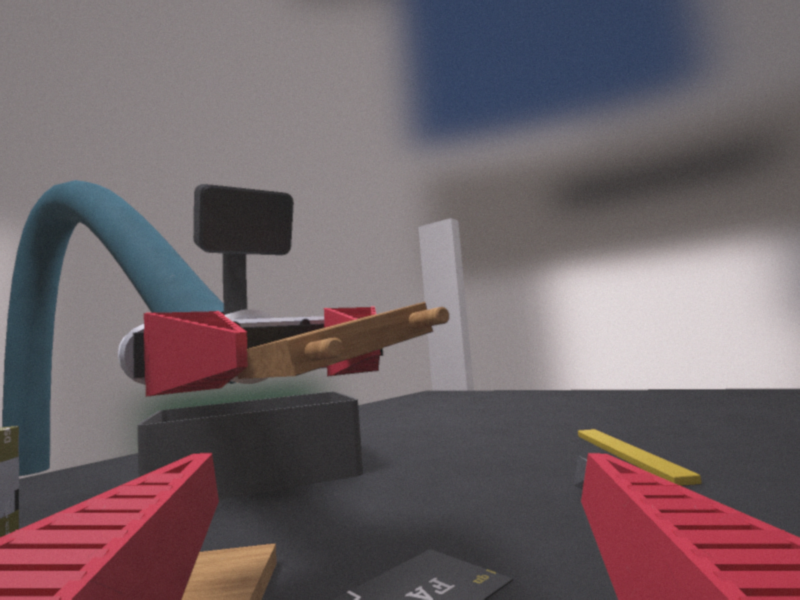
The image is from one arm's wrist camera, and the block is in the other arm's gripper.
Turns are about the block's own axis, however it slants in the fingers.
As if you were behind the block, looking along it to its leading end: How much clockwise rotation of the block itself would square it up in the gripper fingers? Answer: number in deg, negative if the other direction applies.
-11
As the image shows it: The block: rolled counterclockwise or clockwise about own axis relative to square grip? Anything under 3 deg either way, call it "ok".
counterclockwise
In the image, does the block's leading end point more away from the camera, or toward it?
toward
